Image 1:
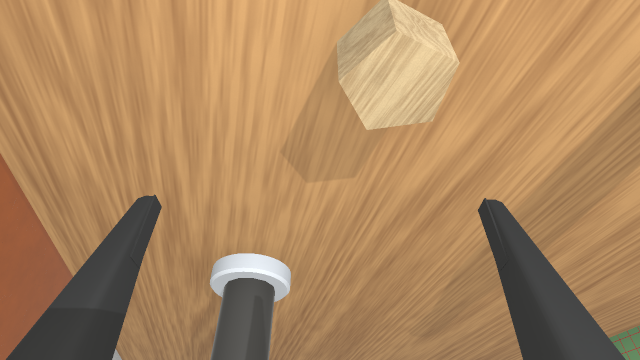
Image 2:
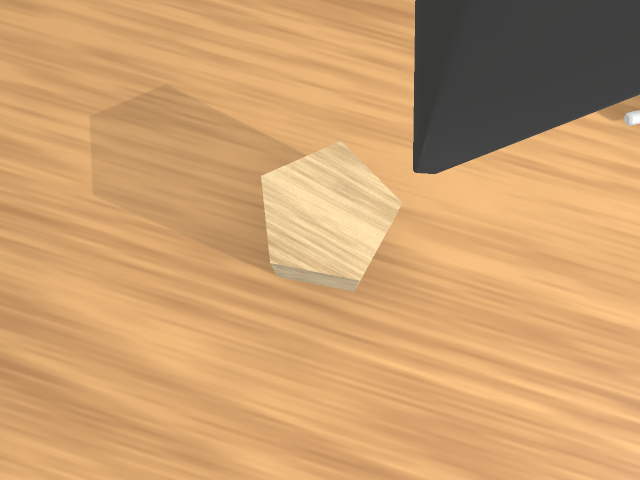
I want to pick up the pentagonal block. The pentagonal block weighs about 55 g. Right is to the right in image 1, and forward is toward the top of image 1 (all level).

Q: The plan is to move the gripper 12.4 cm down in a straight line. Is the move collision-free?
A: No.
